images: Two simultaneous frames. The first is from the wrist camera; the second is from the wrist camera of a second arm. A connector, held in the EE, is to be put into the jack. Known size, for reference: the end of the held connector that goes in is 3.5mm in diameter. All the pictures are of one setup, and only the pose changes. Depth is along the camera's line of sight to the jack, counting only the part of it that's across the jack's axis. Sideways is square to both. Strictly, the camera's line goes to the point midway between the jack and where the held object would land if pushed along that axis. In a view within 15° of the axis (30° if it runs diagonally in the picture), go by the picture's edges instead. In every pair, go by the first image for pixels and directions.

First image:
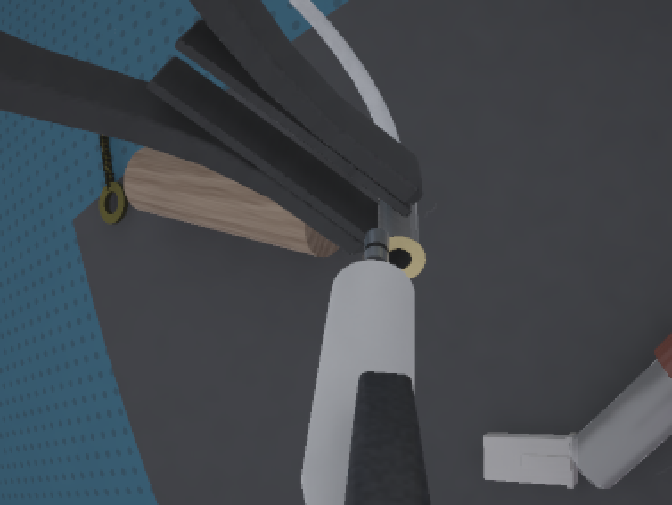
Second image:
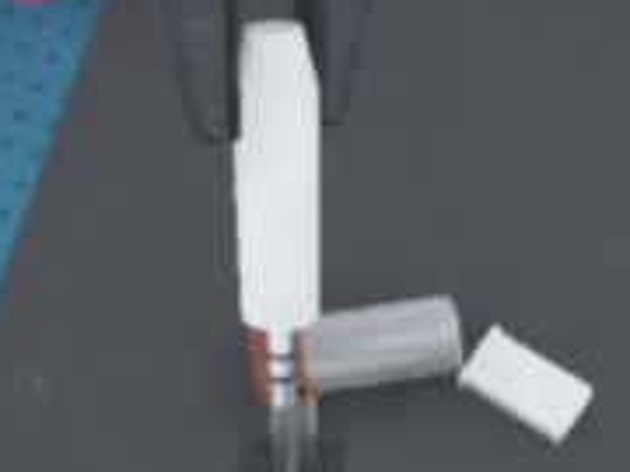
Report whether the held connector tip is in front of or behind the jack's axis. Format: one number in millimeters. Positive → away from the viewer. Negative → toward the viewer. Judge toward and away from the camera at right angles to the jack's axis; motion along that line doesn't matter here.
-4
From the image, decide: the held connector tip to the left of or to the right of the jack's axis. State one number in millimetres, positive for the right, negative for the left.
-3
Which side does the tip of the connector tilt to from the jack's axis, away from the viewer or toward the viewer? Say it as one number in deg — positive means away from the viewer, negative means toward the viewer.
1.9
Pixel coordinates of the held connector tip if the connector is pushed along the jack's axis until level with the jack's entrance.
[377, 235]
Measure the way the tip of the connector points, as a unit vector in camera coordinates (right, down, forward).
[0.03, -0.58, 0.82]

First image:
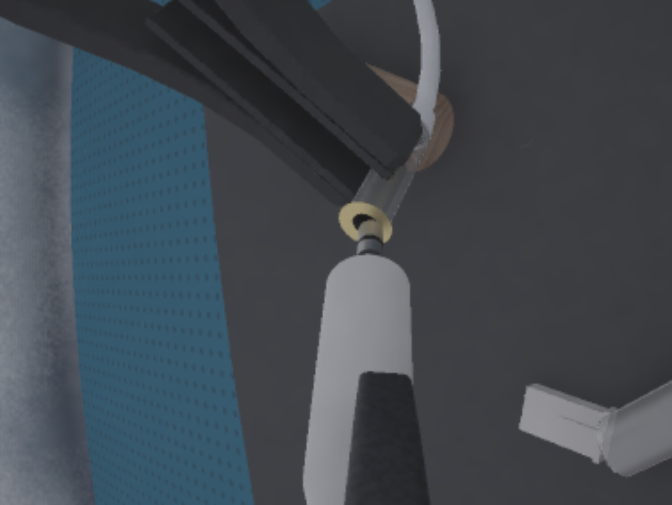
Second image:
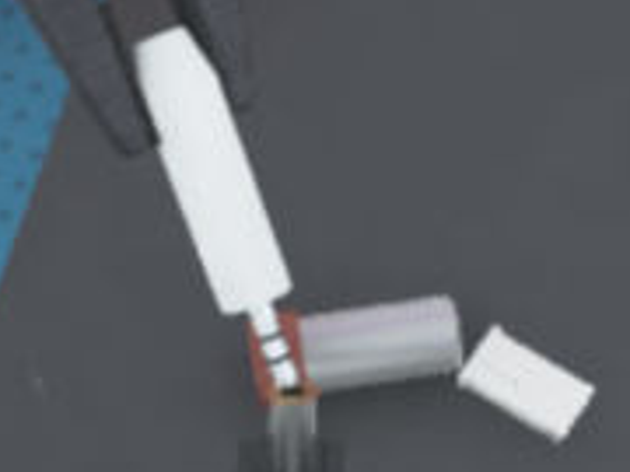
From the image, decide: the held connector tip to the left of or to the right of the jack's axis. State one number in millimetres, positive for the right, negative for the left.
1
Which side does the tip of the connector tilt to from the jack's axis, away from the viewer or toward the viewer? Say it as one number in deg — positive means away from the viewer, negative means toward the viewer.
16.2
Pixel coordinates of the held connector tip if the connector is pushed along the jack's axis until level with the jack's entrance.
[372, 226]
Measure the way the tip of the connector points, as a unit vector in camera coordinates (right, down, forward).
[0.01, -0.61, 0.80]

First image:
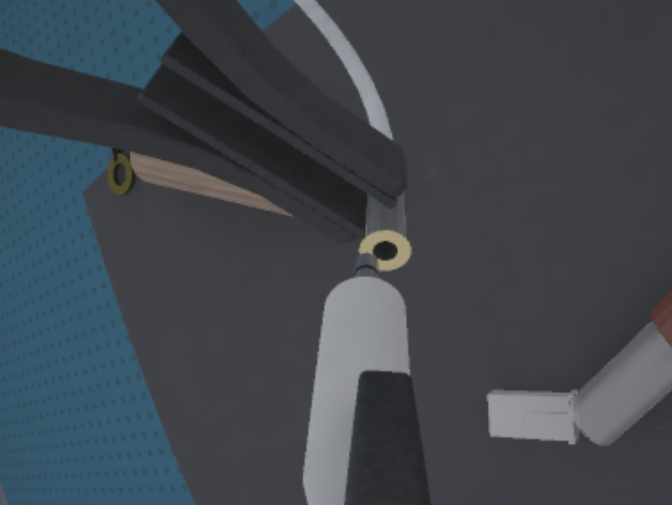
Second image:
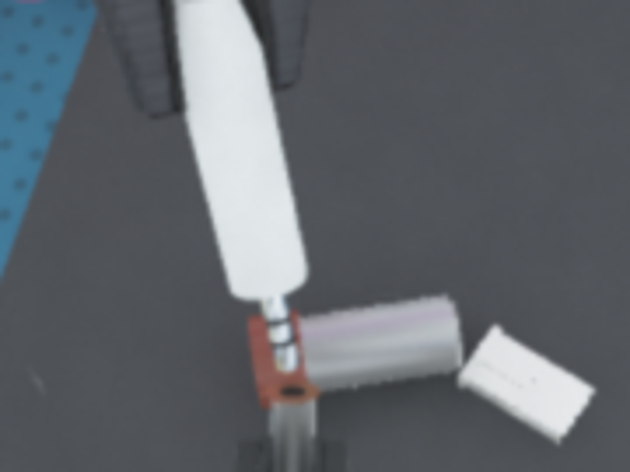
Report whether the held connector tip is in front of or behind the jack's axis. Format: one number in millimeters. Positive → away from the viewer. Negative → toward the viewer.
-2
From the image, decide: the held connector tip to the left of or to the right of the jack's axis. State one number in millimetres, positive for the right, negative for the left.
-3
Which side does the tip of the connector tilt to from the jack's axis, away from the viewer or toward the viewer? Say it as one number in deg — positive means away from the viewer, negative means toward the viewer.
12.7
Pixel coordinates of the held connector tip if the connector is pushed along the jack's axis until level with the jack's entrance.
[367, 237]
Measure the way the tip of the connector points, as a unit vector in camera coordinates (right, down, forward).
[-0.01, -0.49, 0.87]

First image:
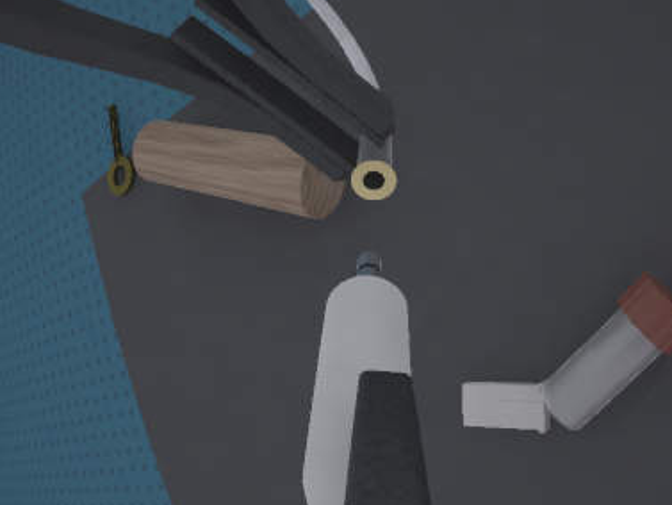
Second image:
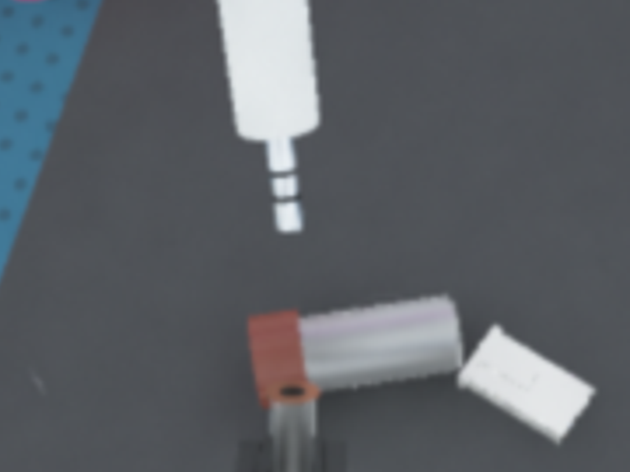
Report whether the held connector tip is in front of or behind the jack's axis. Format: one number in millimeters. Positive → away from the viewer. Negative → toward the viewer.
0
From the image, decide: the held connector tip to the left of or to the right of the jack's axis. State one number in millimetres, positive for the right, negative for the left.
0
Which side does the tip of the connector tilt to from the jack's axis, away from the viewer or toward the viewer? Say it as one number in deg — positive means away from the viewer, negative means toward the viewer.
7.4
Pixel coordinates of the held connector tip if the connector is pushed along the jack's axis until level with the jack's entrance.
[373, 180]
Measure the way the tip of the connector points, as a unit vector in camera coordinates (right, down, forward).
[0.00, -0.50, 0.87]

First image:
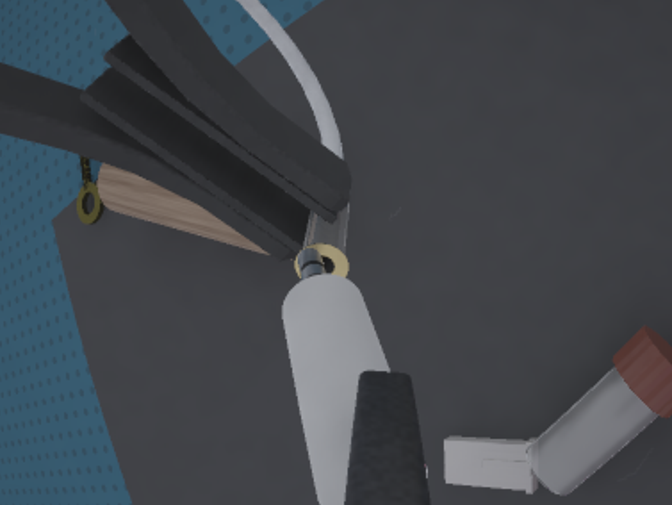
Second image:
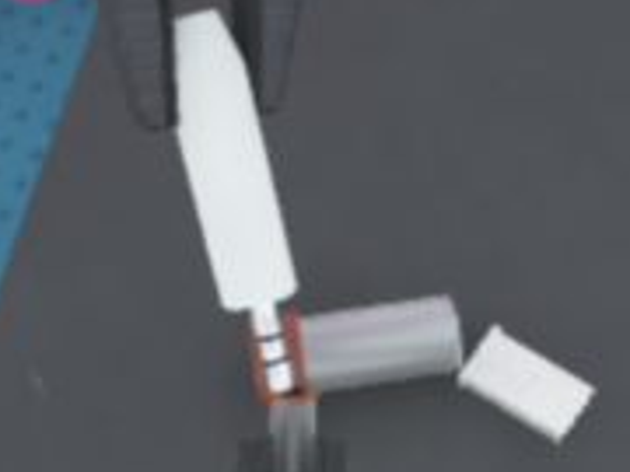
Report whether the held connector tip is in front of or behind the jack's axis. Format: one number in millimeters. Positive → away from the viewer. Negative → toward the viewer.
-3
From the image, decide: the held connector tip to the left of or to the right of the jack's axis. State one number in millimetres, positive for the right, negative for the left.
-2
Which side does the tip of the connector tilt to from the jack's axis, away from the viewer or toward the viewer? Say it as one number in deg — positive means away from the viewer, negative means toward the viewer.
7.9
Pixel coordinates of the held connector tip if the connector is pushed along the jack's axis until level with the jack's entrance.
[310, 249]
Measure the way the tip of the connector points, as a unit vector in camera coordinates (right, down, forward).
[-0.23, -0.51, 0.83]

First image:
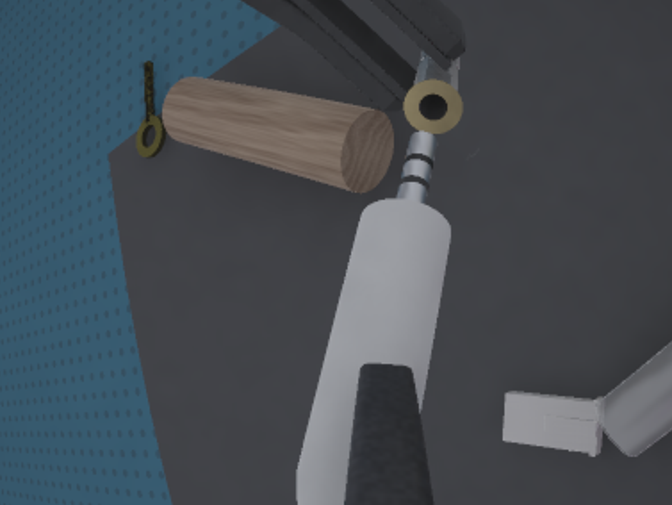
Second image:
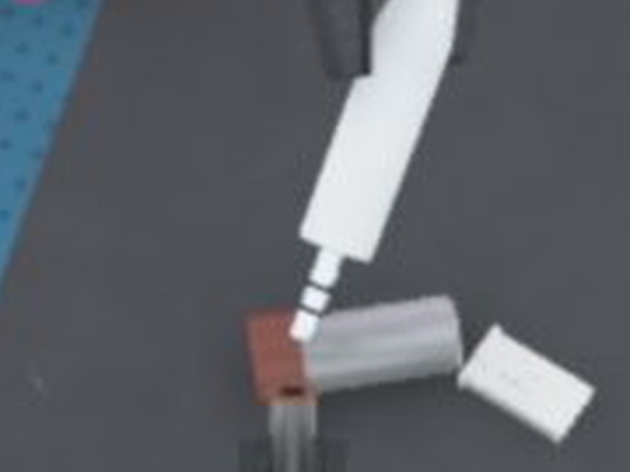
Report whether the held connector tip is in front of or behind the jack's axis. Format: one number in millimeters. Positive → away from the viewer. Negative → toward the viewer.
1
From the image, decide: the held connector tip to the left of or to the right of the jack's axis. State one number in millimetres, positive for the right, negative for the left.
-1
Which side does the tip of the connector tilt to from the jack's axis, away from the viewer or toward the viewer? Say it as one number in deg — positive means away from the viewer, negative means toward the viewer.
-23.5
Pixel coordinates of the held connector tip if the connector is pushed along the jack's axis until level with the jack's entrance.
[428, 114]
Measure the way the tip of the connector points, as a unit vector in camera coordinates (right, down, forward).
[0.19, -0.85, 0.49]
